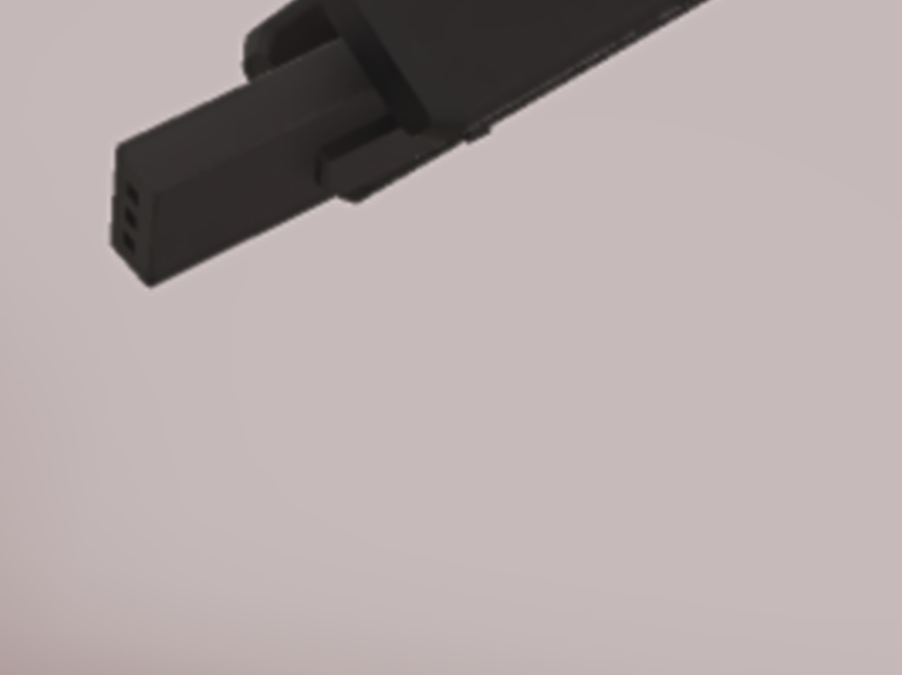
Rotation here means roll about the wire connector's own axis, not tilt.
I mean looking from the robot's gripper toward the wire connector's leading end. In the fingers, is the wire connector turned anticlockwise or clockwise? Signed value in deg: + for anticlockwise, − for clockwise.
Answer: -29
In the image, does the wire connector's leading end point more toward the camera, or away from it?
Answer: Toward
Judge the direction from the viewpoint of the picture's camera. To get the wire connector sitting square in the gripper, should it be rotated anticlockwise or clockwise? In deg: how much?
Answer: Clockwise, 29°
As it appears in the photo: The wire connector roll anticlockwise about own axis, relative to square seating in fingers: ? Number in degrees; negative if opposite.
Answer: 29
